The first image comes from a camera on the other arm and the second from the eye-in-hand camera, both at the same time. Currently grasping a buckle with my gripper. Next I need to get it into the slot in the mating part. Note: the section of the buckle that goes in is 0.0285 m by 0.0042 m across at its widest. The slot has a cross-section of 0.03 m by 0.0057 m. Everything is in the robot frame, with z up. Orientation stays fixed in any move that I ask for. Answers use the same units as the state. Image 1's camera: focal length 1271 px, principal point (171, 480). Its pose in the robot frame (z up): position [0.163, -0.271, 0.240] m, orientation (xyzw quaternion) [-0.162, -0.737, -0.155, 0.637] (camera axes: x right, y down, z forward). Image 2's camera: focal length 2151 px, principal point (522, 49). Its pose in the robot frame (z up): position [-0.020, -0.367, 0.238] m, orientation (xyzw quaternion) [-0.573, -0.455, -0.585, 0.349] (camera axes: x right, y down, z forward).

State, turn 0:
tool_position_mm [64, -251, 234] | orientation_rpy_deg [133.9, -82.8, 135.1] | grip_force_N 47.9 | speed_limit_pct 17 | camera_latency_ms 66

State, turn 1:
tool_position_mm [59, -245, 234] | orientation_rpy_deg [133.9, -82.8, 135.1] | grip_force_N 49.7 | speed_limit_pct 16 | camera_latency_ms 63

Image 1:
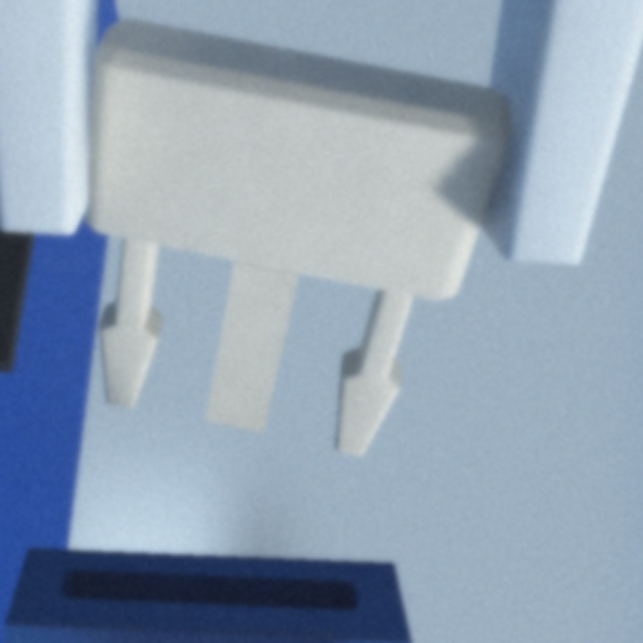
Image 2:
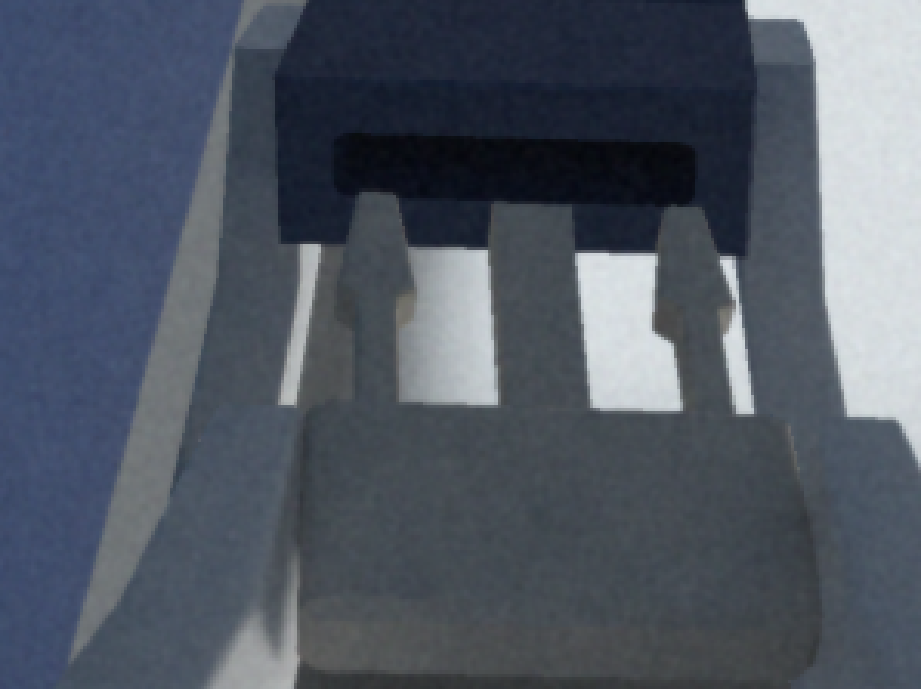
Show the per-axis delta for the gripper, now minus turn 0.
[-5, 6, 0]
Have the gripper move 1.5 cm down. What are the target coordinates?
[59, -245, 219]
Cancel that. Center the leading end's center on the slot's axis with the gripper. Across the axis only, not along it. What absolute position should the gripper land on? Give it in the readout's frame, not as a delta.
[63, -245, 232]
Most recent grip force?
49.7 N
